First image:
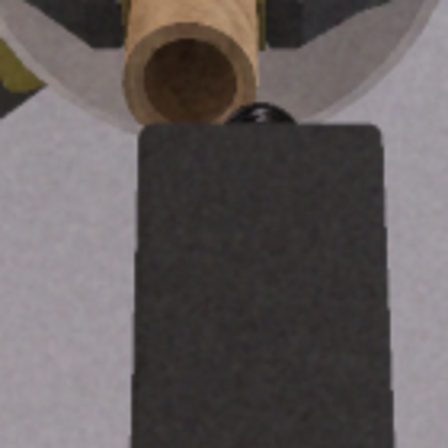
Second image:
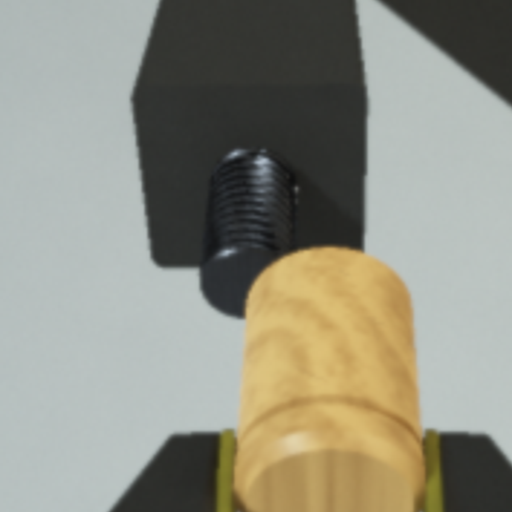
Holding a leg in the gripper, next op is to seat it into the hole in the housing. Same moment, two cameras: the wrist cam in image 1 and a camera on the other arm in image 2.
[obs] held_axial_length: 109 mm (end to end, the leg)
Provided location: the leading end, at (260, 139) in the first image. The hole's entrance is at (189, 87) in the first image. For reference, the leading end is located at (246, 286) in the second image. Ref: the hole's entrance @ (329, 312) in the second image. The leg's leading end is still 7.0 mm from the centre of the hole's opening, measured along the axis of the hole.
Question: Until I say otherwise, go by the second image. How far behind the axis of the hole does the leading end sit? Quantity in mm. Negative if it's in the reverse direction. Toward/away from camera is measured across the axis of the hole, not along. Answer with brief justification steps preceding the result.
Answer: The second image: leading end at (246, 286), hole at (329, 312)
The first image: leading end at (260, 139), hole at (189, 87)
Let g be the gap along the axis, d the offset away from the second image's camera, and s the offset to the right in the second image
s ≈ -8.2 mm
In the second image it looks 2.7 mm out along the axis: 0.66 g - 0.75 d - 0.04 s = 2.7
In the first image it looks 4.9 mm out along the axis: 0.49 g + 0.86 d + 0.13 s = 4.9
Solving: g = 7.0 mm, d = 3.0 mm
So: 3.0
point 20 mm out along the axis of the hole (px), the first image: (183, 182)
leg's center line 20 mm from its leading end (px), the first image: (261, 239)
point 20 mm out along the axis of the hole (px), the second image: (329, 190)
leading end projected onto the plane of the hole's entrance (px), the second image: (243, 333)
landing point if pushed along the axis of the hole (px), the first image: (260, 107)

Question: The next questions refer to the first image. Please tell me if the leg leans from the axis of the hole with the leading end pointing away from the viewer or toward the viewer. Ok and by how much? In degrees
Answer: 0 deg
